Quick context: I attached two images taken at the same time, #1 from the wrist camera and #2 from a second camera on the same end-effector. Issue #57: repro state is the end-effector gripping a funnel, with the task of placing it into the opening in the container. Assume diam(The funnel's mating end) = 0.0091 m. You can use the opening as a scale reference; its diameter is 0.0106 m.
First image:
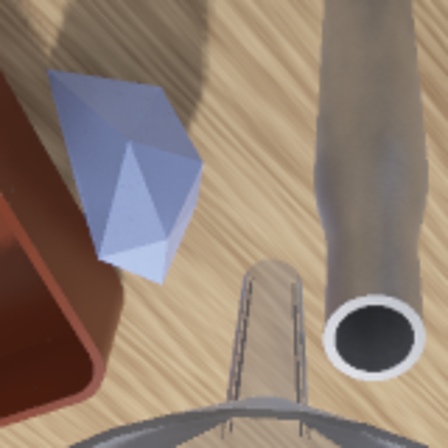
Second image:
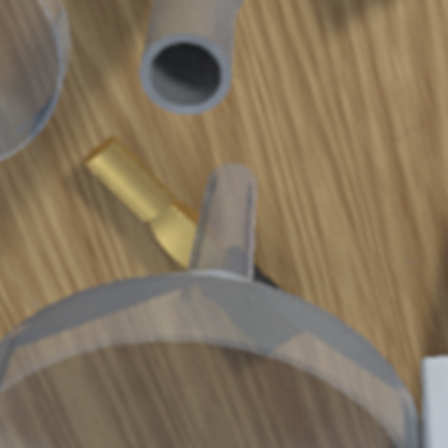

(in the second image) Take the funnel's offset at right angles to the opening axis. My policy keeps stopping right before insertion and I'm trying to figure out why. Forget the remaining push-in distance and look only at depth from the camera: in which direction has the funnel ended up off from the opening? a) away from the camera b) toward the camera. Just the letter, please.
a

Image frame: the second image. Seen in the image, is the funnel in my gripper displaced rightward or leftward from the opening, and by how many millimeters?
Rightward, 8.4 mm

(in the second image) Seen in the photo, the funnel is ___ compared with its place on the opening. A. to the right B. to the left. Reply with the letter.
A

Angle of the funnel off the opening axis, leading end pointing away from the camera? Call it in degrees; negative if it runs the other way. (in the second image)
-1

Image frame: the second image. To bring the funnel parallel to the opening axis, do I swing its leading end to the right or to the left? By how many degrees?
Left, 2°

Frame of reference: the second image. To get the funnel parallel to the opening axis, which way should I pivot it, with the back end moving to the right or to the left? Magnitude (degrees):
Right, 2°
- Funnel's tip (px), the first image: (272, 285)
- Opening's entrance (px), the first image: (374, 339)
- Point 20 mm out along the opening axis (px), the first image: (376, 435)
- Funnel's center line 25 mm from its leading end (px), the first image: (267, 408)
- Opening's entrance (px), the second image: (185, 74)
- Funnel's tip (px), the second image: (232, 183)
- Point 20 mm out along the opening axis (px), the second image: (176, 140)
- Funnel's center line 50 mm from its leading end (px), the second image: (201, 403)
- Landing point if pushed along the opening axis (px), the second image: (233, 166)
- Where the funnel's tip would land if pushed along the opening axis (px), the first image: (274, 264)
